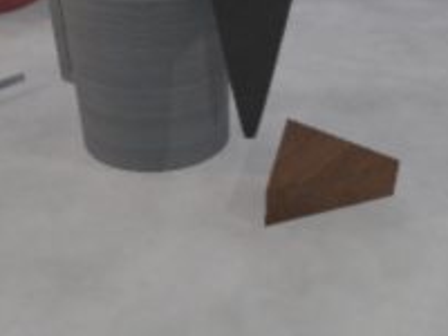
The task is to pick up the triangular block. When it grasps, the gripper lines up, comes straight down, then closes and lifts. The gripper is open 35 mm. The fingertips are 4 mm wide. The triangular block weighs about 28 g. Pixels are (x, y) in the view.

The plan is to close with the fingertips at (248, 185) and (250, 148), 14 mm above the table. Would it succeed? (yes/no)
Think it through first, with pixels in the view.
Way in: clear.
Between the pads: nothing. They close 8 mm to the side of it.
Answer: no
